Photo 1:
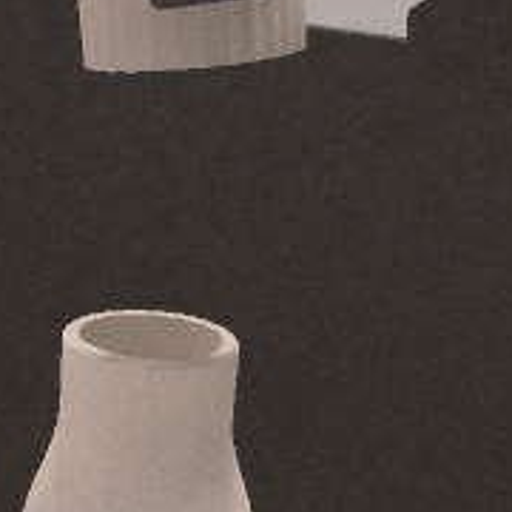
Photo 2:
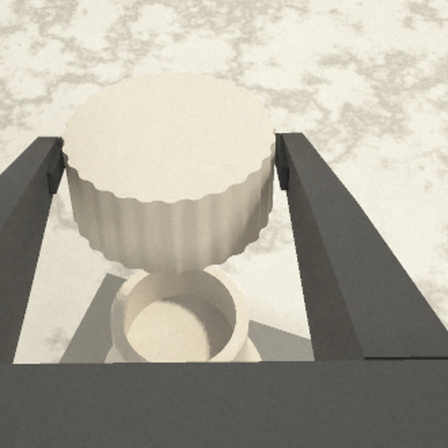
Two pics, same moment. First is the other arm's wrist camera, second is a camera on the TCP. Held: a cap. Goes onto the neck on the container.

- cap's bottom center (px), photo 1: x=194, y=55
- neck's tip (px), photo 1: x=151, y=335
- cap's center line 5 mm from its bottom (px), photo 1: x=193, y=30
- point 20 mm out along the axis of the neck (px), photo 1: x=157, y=253
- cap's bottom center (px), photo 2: x=172, y=198
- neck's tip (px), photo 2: x=179, y=314
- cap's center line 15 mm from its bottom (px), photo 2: x=169, y=151
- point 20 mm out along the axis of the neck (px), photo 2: x=177, y=278
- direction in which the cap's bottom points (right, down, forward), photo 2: [0.04, 0.80, 0.60]
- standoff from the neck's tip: 64 mm
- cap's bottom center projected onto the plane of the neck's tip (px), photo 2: x=180, y=329
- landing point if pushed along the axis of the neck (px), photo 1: x=172, y=338
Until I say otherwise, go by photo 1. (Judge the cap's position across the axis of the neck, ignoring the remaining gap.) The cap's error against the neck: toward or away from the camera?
Toward
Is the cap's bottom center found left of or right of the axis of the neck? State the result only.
right
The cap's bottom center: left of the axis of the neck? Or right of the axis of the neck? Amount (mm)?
right, 5 mm
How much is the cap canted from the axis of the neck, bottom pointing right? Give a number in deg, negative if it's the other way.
+9
